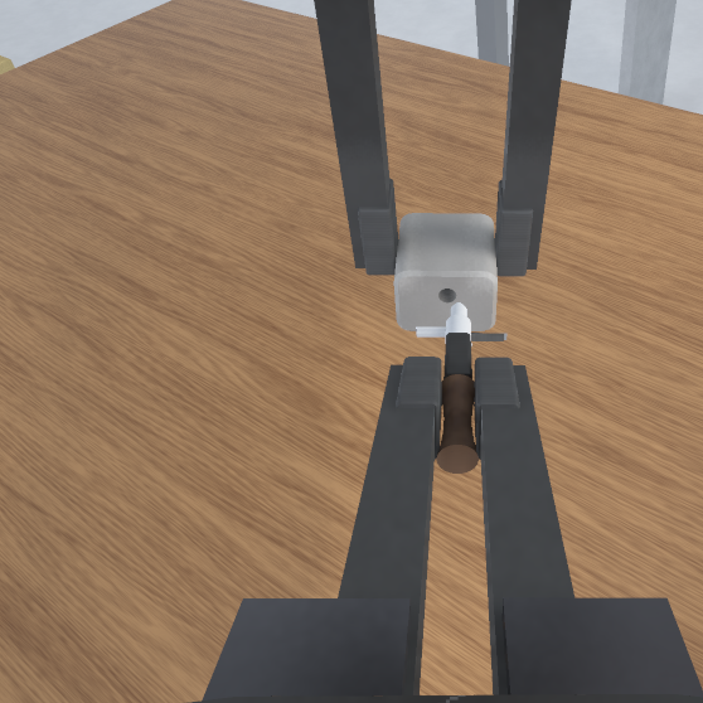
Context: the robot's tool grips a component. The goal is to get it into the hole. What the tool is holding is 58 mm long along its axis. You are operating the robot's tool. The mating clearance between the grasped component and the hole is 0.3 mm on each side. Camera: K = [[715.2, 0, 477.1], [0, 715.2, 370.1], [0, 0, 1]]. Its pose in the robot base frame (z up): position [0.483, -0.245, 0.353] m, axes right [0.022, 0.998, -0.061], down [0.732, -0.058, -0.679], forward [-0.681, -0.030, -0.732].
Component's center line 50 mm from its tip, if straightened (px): (458, 444)
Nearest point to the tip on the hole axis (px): (447, 305)
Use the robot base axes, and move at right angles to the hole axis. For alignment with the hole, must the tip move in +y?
No
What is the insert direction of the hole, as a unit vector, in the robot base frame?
[-1.00, 0.00, -0.05]
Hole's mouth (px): (447, 295)
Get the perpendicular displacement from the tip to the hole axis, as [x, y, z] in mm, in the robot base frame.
[0.0, -3.1, 0.2]
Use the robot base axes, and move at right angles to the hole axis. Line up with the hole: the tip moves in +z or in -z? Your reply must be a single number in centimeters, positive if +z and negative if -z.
+0.02
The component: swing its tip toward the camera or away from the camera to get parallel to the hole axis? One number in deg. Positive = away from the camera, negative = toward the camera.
-4.8
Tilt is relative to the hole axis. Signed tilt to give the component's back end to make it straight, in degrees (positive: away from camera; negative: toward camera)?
+4.8°
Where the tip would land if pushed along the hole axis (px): (458, 295)
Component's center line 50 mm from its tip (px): (457, 431)
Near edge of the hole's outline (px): (447, 288)
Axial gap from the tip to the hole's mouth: 0.43 cm
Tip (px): (458, 305)
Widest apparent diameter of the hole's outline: 18 px
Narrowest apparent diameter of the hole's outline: 14 px
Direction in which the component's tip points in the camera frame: [-0.02, -0.63, 0.77]
